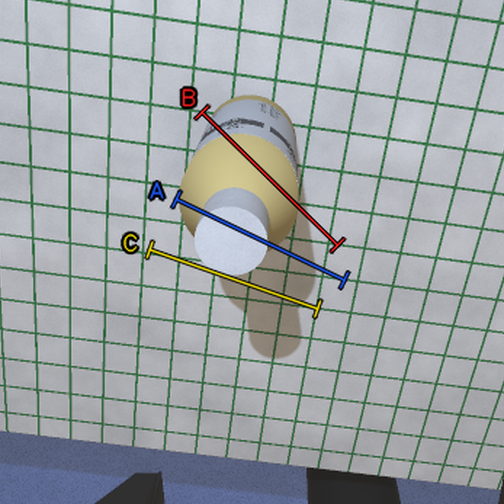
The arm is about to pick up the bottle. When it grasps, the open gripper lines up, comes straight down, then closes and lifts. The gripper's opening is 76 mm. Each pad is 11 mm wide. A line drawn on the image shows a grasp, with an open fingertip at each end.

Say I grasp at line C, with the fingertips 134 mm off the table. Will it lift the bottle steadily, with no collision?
No
